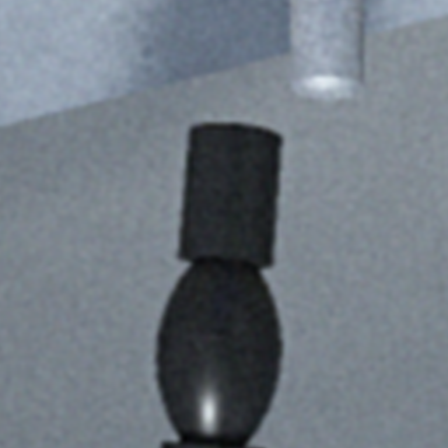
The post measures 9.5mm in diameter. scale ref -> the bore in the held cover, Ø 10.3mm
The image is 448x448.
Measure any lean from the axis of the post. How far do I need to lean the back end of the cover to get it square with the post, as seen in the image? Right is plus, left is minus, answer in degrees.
3°
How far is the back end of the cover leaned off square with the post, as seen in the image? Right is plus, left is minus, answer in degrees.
-3°
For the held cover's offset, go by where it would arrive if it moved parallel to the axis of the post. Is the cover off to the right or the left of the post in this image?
The left
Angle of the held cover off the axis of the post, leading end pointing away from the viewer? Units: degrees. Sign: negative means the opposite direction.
5
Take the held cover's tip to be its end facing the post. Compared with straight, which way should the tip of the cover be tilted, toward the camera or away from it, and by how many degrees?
Toward the camera, 5°
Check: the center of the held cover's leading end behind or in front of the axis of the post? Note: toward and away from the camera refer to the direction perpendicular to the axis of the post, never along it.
Behind
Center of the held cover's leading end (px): (235, 133)
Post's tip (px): (326, 94)
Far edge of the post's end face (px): (325, 99)
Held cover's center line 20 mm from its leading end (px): (225, 263)
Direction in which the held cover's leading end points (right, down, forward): [0.05, -0.95, 0.30]
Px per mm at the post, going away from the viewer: 1.4
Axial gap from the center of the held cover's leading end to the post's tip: 0.8 mm
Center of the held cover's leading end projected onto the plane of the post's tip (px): (236, 127)
